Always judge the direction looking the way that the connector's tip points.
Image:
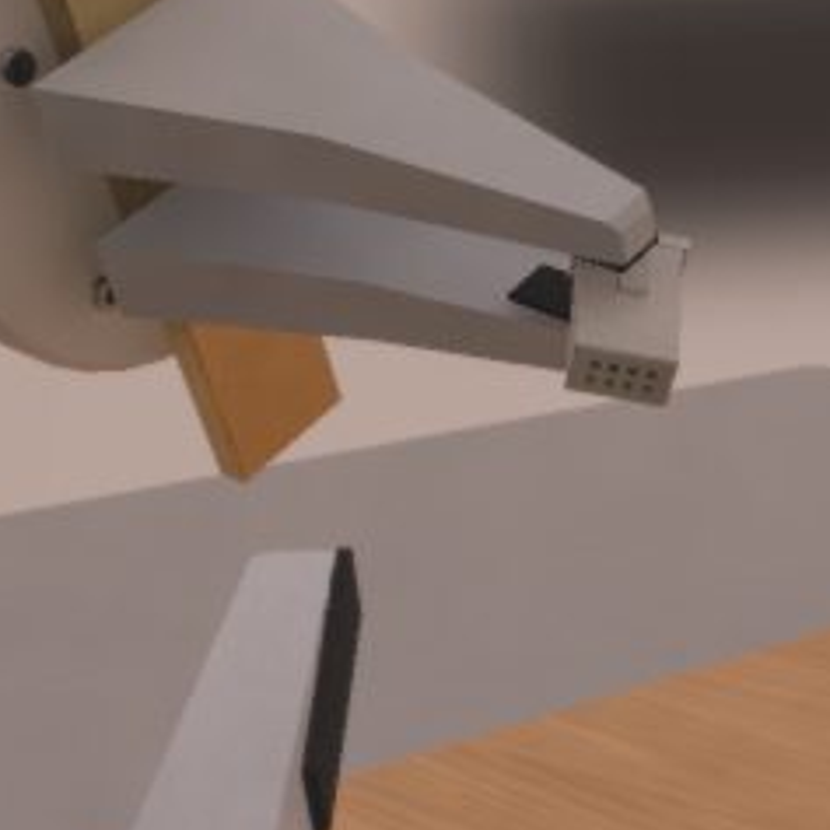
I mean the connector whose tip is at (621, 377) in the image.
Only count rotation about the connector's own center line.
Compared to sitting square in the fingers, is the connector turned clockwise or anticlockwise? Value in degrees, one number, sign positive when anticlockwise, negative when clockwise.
20.2

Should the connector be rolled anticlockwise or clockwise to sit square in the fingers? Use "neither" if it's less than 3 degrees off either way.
clockwise
